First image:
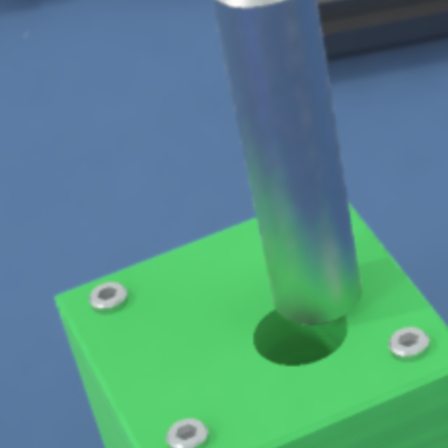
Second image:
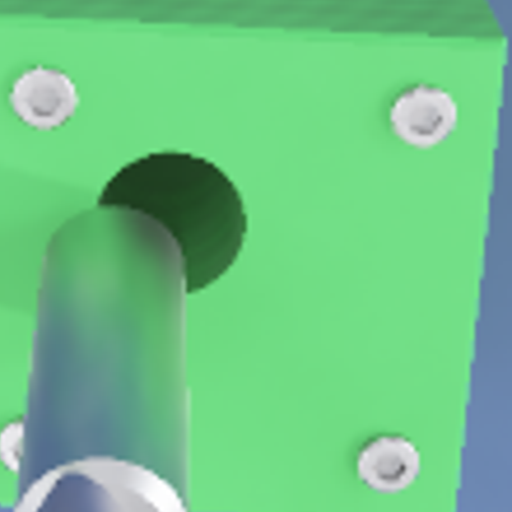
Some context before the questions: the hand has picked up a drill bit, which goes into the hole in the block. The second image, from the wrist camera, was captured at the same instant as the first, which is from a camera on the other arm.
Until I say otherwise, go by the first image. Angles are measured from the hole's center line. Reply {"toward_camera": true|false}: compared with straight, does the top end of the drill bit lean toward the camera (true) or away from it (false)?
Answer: {"toward_camera": false}
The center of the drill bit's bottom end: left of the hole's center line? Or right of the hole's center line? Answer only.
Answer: Right
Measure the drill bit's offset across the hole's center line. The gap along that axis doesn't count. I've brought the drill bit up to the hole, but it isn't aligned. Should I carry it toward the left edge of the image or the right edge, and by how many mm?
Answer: The left edge, 3 mm
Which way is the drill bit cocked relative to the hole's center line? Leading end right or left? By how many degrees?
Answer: Left, 1°
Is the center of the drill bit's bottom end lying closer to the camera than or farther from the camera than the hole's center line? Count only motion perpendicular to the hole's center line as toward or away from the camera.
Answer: Farther
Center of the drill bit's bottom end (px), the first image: (318, 301)
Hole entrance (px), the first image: (300, 332)
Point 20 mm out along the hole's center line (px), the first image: (271, 194)
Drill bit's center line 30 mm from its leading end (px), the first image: (279, 81)
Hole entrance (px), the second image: (169, 224)
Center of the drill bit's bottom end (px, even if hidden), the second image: (112, 267)
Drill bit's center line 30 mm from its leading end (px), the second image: (104, 449)
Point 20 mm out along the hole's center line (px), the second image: (177, 328)
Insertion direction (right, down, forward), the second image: [0.02, -0.36, 0.93]
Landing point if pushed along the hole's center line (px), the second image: (112, 266)
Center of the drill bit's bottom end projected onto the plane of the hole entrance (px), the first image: (319, 303)
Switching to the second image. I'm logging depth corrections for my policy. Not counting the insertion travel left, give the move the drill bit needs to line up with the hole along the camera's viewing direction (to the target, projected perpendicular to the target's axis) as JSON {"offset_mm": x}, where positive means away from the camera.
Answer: {"offset_mm": -3}
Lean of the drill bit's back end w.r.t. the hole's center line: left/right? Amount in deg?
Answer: Left, 1°
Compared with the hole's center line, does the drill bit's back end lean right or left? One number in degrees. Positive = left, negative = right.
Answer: +1
